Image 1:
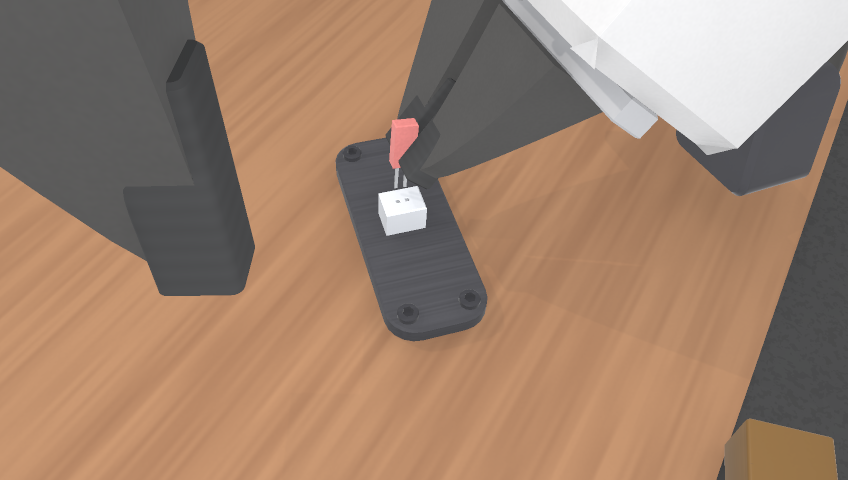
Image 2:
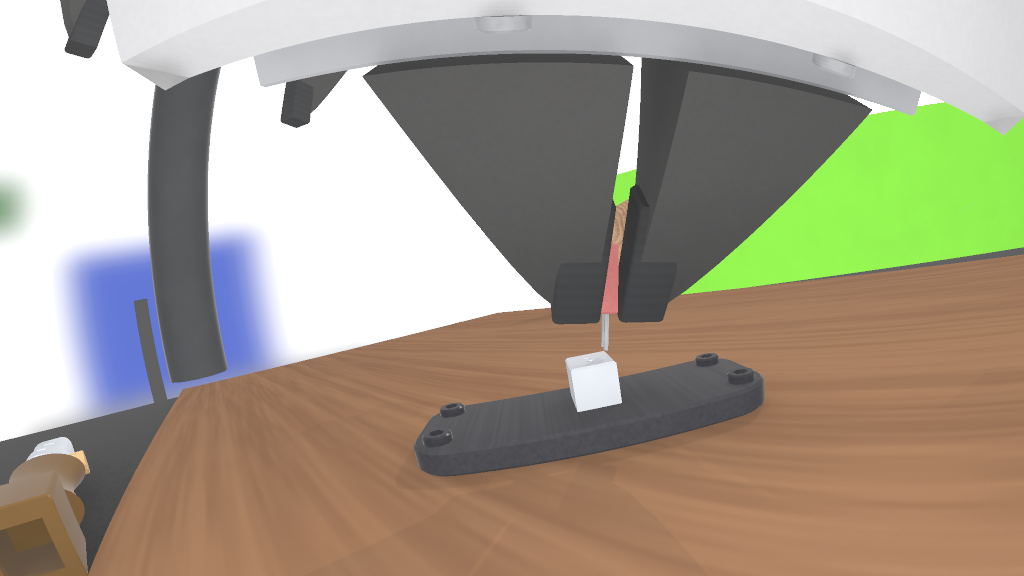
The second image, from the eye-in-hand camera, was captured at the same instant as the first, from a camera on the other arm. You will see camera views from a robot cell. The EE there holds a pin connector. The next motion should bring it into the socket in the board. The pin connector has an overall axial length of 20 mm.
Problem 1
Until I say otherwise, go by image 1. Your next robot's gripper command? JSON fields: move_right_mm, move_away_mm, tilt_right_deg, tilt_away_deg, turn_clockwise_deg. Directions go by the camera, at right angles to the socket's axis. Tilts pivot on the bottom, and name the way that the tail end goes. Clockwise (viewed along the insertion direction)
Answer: {"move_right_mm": 0.8, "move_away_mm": -3.3, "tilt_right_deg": -2, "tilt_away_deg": -11, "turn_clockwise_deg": 0}
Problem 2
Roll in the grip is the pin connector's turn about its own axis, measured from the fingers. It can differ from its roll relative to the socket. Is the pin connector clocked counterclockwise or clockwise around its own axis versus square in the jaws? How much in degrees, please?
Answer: 0.0 degrees
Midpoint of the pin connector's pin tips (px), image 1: (400, 186)
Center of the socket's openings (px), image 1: (402, 200)
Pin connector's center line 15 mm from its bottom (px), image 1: (404, 140)
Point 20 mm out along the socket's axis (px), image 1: (404, 146)
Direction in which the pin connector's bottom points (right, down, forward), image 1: [-0.09, 0.76, 0.65]
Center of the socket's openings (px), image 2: (588, 359)
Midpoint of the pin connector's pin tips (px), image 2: (604, 348)
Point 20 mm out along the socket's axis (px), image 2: (571, 259)
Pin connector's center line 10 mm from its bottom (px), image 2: (605, 297)
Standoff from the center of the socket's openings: 2 mm
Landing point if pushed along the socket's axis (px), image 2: (605, 356)
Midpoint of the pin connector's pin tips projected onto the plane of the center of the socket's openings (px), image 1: (399, 190)
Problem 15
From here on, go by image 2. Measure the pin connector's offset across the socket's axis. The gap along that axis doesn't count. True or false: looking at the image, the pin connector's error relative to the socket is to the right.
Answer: True
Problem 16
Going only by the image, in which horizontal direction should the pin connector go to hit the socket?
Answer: Leftward
